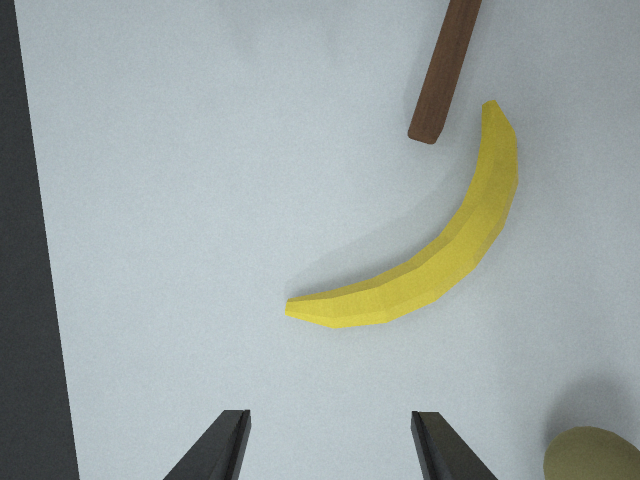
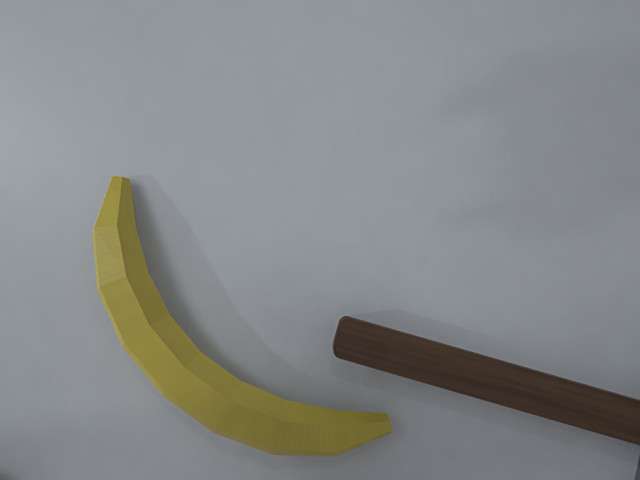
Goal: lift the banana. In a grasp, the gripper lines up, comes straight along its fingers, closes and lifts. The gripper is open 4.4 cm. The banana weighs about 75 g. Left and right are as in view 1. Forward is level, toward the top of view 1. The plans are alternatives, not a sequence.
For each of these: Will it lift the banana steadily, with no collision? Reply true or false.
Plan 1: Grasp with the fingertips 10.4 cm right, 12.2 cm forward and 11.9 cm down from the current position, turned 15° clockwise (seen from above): true
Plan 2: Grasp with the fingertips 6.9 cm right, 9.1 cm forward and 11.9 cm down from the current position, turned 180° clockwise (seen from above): false
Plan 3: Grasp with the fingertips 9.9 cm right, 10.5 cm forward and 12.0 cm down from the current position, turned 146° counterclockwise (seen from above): true
